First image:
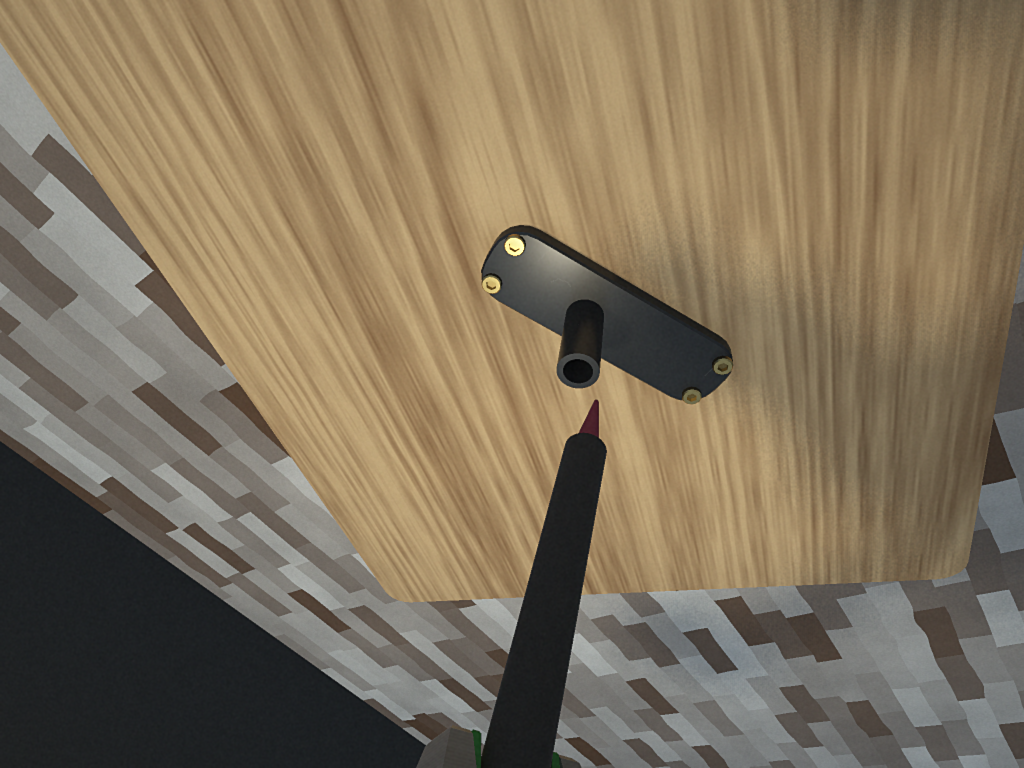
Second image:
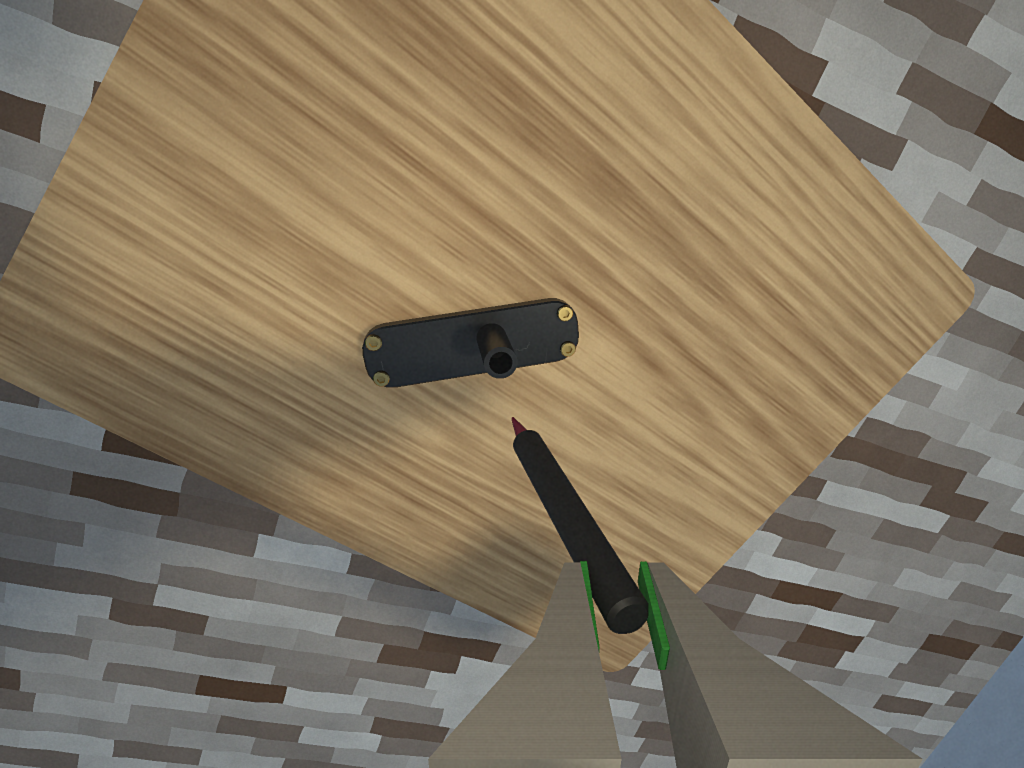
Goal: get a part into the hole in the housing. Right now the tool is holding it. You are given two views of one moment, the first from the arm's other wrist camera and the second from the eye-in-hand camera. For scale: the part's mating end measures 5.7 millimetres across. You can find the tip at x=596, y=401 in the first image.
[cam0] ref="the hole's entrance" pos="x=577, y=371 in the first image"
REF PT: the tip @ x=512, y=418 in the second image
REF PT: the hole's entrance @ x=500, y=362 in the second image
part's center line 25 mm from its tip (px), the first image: x=581, y=469
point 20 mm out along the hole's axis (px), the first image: x=572, y=417
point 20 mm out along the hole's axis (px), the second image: x=508, y=383
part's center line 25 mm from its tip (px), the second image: x=533, y=453
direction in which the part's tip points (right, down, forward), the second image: [-0.24, -0.37, 0.90]
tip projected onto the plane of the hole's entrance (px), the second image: x=503, y=390
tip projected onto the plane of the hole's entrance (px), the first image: x=600, y=345
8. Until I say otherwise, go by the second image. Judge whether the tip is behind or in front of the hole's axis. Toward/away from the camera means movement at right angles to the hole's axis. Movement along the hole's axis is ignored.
behind
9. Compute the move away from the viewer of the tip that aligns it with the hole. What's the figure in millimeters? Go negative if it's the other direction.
-11
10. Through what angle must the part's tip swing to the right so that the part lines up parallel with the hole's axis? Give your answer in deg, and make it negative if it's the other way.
5.5
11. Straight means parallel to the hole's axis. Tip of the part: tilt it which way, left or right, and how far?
5.5° to the right
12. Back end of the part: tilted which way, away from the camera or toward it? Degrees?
Away from the camera, 1.8°
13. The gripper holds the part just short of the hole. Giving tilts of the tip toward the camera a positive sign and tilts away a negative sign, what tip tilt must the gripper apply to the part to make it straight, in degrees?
-1.8°
